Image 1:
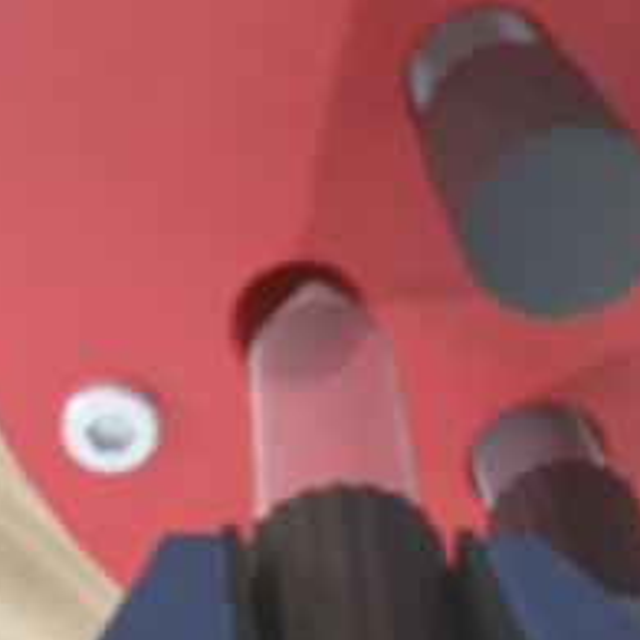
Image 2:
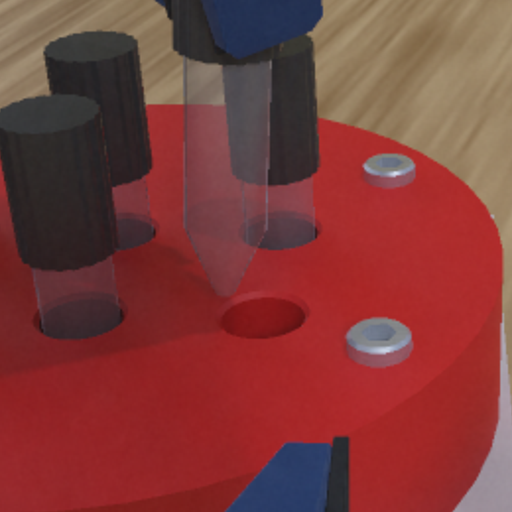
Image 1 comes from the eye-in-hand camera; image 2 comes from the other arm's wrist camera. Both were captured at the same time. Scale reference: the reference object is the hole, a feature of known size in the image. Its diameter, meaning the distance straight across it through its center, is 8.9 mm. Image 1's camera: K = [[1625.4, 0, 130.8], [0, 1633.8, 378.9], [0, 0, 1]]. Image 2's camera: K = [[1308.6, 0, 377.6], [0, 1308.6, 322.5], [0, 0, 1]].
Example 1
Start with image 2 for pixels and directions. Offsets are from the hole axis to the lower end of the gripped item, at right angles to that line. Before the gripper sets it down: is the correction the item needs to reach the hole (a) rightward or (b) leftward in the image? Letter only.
a
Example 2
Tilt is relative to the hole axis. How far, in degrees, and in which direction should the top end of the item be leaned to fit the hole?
6° to the left
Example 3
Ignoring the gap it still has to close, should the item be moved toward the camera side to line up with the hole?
No
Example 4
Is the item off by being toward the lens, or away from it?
Toward the lens, 1.2 mm.
